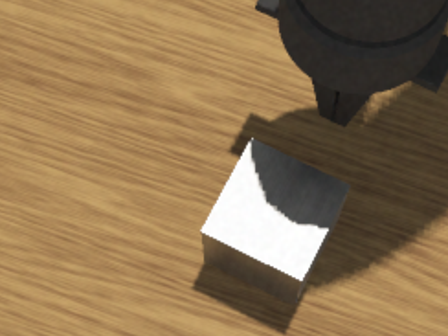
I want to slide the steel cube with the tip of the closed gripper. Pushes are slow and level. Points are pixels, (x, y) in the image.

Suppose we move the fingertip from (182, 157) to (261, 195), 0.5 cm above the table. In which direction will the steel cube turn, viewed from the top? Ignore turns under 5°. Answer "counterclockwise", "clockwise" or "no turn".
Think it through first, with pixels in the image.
In the image, it goes mostly right.
The center of mass is at (273, 225). Projected to the push's height, it's at (271, 237).
The push's line passes above the center of mass.
Pushing right, above the center of mass, turns it clockwise.
Answer: clockwise
